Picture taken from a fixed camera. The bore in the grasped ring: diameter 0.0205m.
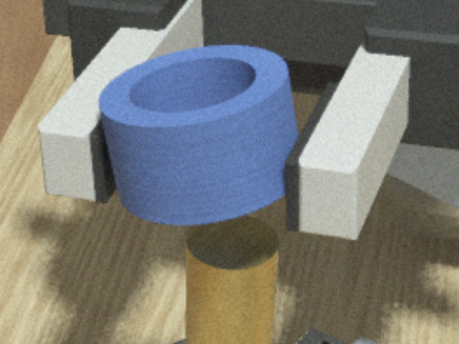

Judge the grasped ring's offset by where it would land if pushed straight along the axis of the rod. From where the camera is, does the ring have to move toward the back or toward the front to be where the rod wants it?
back

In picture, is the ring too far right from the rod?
No

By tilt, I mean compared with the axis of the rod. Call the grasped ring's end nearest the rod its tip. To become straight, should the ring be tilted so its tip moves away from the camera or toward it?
It should be tilted so its tip moves away from the camera.

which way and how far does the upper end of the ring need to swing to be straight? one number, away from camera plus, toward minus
-8.3°

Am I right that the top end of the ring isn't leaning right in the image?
Yes

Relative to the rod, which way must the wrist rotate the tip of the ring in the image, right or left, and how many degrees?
Left, 10.8 degrees
